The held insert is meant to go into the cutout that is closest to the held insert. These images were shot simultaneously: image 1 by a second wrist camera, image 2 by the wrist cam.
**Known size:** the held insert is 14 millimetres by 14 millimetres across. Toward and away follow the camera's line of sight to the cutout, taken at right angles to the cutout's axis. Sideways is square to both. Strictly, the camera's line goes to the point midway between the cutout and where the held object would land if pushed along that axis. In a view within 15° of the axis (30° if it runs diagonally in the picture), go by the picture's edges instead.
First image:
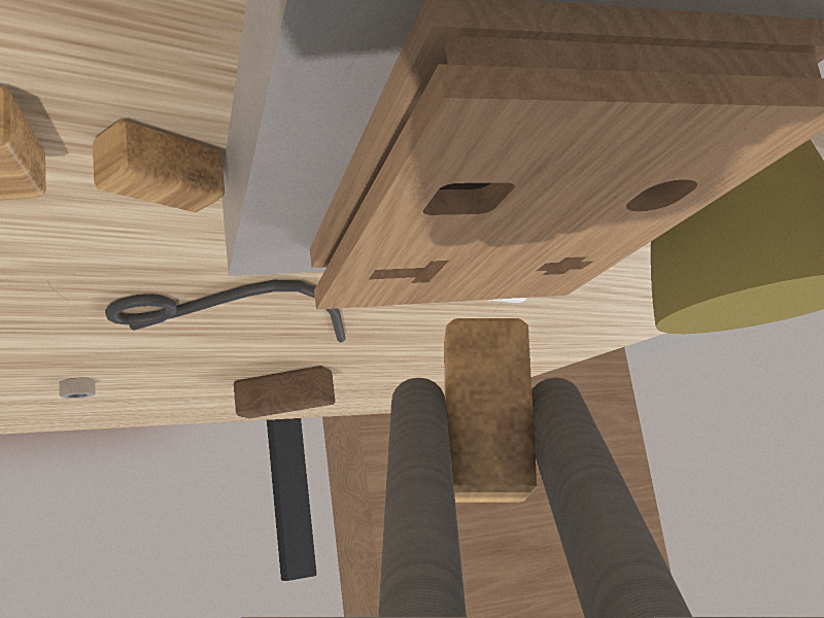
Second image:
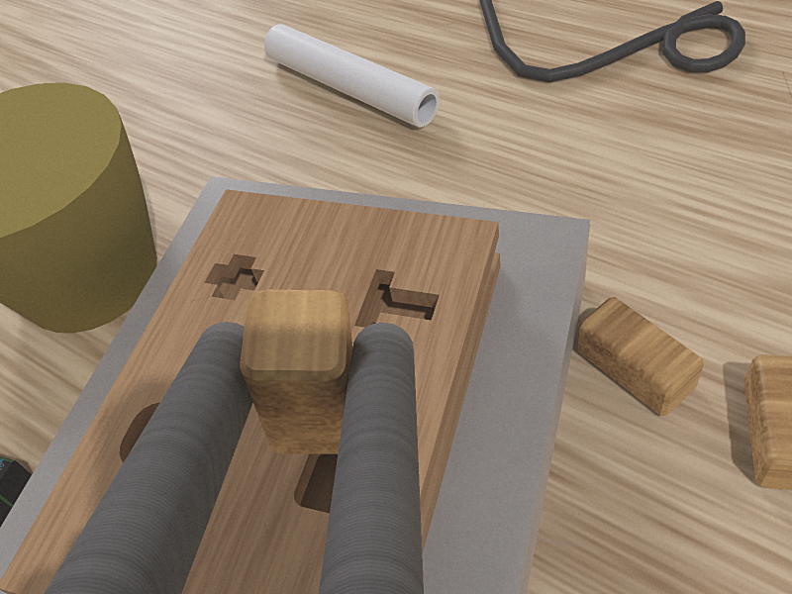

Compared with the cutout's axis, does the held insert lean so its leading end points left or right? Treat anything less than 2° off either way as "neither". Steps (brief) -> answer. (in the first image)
Leading end at (484, 329)
20 mm back along its center line: (488, 443)
If it were straight, that would be at (503, 444)
The difference has a component of 14.4 px left
At about 5.99 px/mm, that's 14.4 / 5.99 = 2.4 mm
Its tail end leans asin(2.4 / 20) = 7° that way, so its leading end points right
Final answer: right
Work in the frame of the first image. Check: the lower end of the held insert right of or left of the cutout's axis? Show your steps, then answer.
Leading end at (484, 329), cutout at (468, 199)
Gap along the axis ≈ 24.7 mm
Pushed straight in, it lands at (463, 198)
Its miss has a component of 4.5 px left
Scale that way ≈ 5.49 px/mm
Offset = 4.5 / 5.49 = 0.8 mm
Final answer: left
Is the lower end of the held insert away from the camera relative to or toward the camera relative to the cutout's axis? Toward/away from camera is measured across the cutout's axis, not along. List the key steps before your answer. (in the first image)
The first image: leading end at (484, 329), cutout at (468, 199)
The second image: leading end at (313, 415), cutout at (337, 476)
Let g be the gap along the axis, d the offset away from the first image's camera, and s the offset to the right in the first image
s ≈ -0.8 mm
In the first image it looks 22.8 mm out along the axis: 0.93 g + 0.36 d = 22.8
In the second image it looks 10.7 mm out along the axis: 0.46 g + 0.84 d + 0.27 s = 10.7
Solving: g = 24.7 mm, d = -0.5 mm
Final answer: toward
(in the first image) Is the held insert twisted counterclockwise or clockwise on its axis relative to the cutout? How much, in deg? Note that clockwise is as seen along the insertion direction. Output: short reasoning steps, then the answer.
Across its leading end, its midline runs from (450, 329) to (519, 329)
Matched to the cutout, that would run from (451, 326) to (516, 332)
So it's rolled about 16° counterclockwise
Final answer: counterclockwise, 16°
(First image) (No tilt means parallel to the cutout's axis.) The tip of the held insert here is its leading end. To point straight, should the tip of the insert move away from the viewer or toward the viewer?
toward
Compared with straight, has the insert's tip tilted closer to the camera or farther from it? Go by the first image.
Farther from the camera.
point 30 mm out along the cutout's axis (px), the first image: (494, 359)
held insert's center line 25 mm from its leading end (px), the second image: (297, 343)
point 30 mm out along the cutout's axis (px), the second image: (301, 396)
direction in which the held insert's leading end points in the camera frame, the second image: [0.00, 0.53, 0.85]
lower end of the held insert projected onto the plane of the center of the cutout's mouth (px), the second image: (342, 479)
